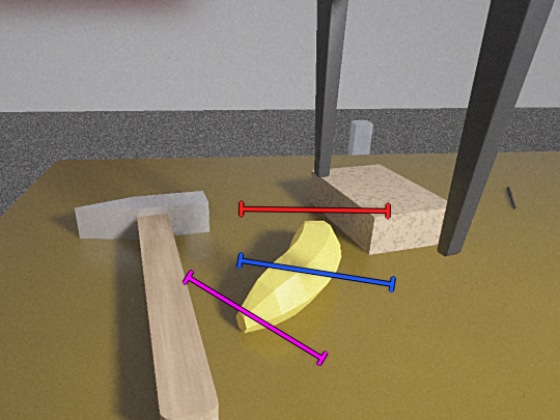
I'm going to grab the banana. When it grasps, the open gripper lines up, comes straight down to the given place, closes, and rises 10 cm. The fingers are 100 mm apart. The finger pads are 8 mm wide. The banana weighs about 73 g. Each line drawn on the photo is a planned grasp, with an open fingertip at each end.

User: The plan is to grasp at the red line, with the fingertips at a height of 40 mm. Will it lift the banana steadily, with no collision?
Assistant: No.
